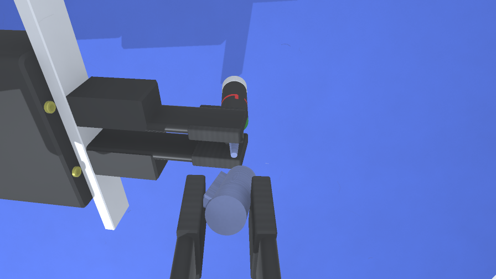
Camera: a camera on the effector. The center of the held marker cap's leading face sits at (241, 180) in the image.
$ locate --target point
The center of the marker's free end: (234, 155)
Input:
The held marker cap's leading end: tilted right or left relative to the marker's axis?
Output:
right
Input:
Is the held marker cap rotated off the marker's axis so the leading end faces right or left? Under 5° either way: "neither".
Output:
right
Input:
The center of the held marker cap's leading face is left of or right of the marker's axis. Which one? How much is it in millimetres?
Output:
right, 2.8 mm
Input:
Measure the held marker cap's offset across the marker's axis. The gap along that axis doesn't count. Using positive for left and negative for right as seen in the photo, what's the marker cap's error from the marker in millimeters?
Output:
-2.8 mm
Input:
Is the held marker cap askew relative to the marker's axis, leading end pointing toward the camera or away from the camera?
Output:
away
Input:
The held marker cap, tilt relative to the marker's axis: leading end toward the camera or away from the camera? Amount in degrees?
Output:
away, 26°
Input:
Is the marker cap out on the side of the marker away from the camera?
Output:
Yes
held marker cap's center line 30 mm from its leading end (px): (227, 210)
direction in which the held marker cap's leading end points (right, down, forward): [0.11, -0.17, 0.98]
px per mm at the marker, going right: 2.5
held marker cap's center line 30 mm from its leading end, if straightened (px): (242, 247)
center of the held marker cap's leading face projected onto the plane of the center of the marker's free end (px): (240, 159)
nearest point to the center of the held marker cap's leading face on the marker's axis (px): (233, 175)
